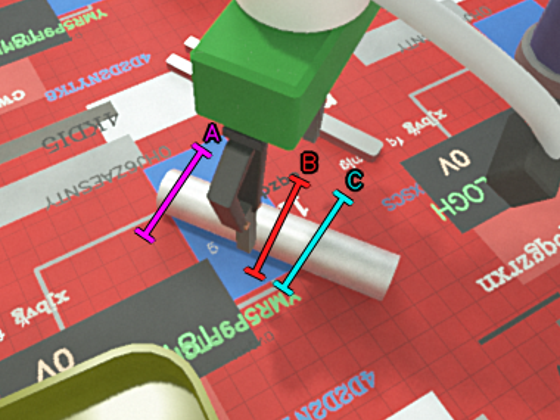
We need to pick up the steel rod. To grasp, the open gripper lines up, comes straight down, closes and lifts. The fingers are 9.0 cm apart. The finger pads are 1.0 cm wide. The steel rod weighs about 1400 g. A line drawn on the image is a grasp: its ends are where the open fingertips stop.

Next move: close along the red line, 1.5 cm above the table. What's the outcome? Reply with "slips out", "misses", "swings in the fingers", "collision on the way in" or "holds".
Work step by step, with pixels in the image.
Open fingertips: (254, 273) and (299, 181)
Way in: clear.
The fingers overlap it by 2.1 cm from their tips.
Width at the pads: 3.4 cm
Once gripped, the pads press on it head-on.
Weight: about 1400 g
Center of mass: (274, 232), 0.0 cm horizontally from the middle of where it's gripped
The pads can hold that.
Answer: holds
